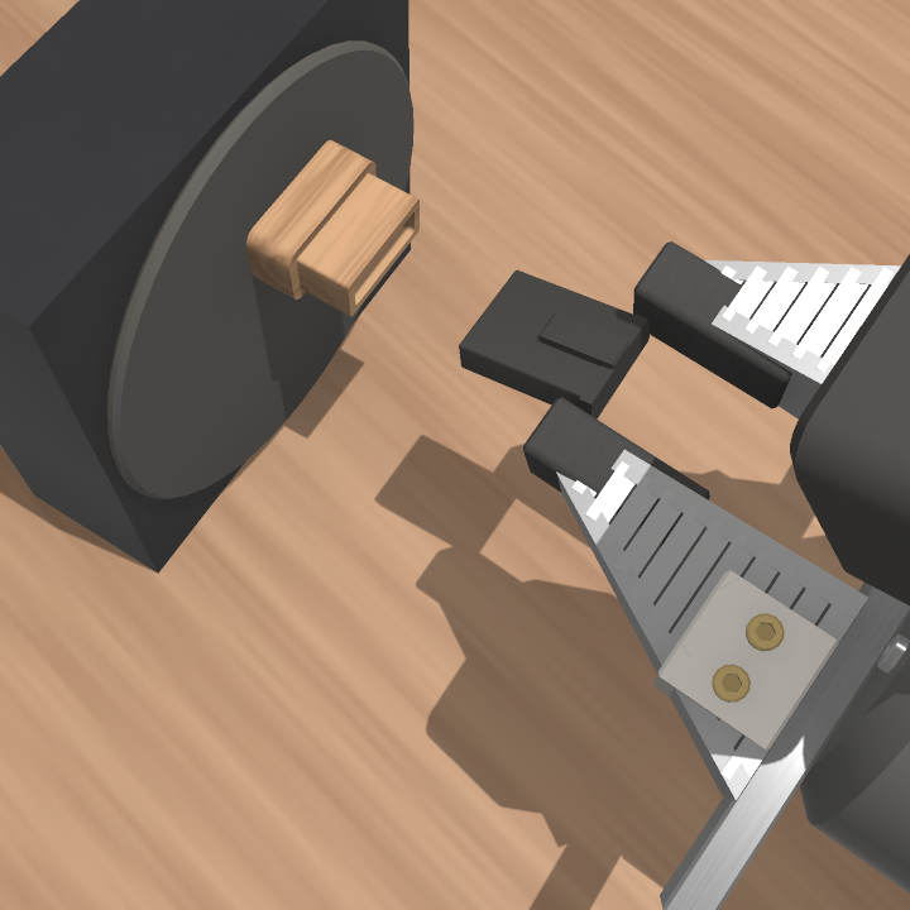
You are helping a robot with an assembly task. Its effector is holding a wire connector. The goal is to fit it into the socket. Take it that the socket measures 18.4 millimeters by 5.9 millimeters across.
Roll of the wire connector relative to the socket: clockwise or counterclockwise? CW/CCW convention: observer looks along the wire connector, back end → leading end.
clockwise

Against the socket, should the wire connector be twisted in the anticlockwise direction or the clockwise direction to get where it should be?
anticlockwise

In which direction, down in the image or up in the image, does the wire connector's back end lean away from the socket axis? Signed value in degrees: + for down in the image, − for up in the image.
-6

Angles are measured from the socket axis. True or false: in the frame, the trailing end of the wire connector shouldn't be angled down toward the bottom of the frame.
False

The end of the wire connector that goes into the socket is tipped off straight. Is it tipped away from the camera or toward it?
away

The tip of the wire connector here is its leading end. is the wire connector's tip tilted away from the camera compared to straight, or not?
yes

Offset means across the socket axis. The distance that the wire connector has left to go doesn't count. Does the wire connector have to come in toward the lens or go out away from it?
out

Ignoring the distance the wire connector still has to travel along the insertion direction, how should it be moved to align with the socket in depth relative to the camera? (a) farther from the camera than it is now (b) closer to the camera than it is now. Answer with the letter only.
a

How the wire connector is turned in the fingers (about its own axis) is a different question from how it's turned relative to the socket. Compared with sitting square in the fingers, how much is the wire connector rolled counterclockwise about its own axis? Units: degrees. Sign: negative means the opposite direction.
-19
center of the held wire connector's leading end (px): (488, 317)
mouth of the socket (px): (385, 258)
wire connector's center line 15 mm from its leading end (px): (573, 351)
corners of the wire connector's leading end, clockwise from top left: (516, 267), (517, 291), (460, 368), (457, 345)
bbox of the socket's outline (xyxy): [354, 210, 414, 306]
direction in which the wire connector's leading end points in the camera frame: [-0.85, -0.38, 0.35]
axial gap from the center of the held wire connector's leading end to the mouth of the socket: 23.5 mm
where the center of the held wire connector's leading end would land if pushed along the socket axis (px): (363, 250)
